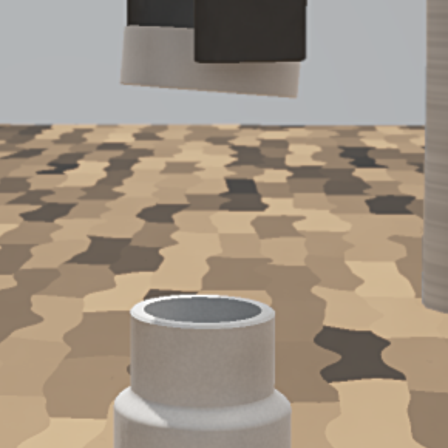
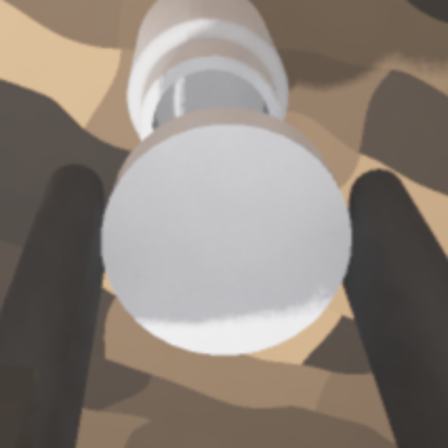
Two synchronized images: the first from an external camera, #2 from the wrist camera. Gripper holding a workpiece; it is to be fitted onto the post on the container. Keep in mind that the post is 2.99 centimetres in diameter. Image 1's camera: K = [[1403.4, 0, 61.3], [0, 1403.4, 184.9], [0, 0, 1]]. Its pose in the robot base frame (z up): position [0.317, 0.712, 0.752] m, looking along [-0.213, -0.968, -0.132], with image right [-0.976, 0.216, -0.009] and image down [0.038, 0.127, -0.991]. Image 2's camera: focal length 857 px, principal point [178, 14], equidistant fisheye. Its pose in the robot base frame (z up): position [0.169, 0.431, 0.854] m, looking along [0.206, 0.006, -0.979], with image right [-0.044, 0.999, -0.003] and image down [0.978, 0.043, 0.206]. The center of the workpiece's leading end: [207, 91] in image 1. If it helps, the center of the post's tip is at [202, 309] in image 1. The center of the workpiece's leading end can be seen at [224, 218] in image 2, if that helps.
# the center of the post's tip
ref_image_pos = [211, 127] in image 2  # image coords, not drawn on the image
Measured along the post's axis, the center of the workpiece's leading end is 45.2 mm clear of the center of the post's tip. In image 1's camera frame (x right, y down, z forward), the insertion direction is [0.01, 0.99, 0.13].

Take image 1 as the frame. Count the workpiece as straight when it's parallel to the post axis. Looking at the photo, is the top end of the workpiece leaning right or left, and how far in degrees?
Right, 5°
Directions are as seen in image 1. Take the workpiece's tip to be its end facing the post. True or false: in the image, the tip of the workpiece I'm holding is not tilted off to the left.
False
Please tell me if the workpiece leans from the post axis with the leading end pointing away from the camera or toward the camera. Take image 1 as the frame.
toward
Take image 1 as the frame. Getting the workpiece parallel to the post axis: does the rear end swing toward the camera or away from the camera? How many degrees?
toward, 3°
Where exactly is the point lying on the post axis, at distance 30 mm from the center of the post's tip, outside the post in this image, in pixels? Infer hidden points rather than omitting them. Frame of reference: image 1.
[202, 165]
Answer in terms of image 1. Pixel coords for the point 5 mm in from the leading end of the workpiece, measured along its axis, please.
[210, 66]
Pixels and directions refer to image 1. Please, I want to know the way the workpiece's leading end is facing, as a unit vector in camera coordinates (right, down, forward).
[-0.08, 0.99, 0.08]
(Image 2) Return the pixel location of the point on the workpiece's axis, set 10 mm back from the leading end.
[226, 241]
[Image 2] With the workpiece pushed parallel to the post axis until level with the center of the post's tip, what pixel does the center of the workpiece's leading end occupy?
[214, 123]
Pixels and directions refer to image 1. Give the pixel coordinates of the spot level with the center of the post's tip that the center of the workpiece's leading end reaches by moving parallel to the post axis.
[206, 309]
